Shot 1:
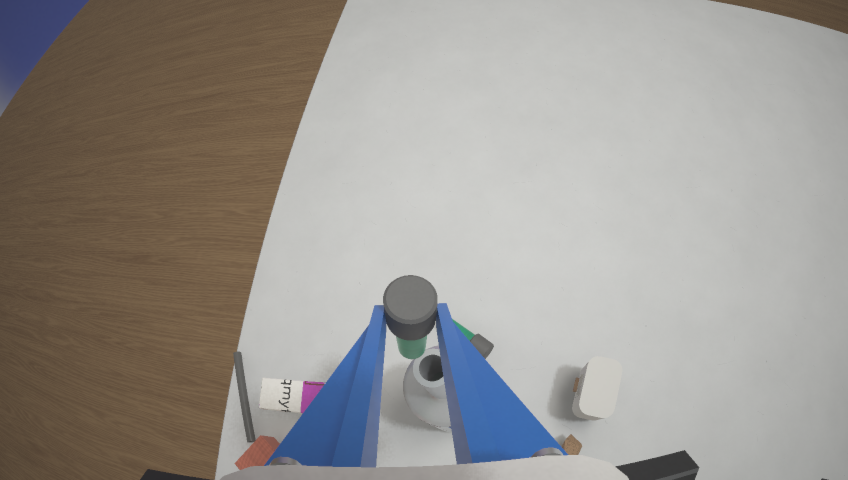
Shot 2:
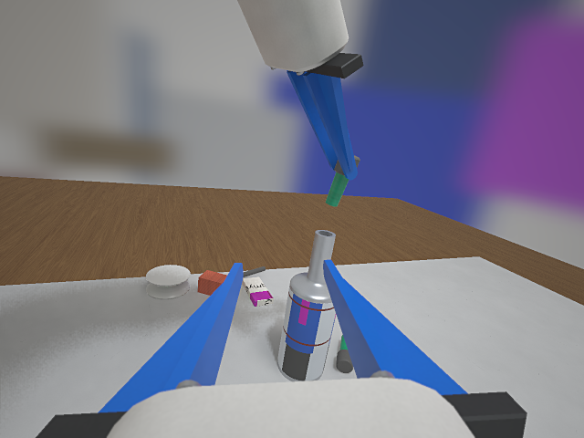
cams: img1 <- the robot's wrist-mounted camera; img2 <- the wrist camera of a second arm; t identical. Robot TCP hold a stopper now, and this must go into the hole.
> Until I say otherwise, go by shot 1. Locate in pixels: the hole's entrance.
x=432, y=367
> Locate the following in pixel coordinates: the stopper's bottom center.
x=411, y=346
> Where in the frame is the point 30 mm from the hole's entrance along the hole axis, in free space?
x=422, y=352
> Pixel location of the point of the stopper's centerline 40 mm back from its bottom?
x=410, y=301
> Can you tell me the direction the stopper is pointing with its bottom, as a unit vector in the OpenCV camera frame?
[-0.01, 0.56, 0.83]
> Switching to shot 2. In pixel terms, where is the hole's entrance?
x=325, y=233
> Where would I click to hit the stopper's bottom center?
x=331, y=203
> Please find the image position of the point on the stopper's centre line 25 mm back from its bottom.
x=342, y=176
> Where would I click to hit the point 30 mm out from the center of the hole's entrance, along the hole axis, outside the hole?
x=332, y=199
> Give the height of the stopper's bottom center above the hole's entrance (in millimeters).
24.6 mm
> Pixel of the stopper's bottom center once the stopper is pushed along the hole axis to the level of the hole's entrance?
x=326, y=231
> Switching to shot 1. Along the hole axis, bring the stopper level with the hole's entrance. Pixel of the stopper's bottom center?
x=421, y=359
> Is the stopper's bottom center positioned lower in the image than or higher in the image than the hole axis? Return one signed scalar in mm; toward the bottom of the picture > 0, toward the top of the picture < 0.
-4.0
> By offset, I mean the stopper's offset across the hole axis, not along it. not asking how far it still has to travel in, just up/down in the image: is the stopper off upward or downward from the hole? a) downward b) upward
b
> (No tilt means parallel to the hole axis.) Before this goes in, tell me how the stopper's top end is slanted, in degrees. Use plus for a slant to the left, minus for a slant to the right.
-9°
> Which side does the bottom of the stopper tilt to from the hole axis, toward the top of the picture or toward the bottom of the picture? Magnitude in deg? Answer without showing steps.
down, 6 degrees
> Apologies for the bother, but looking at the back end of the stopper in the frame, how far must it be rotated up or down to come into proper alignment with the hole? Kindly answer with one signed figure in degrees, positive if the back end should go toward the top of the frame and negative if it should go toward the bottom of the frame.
-6°
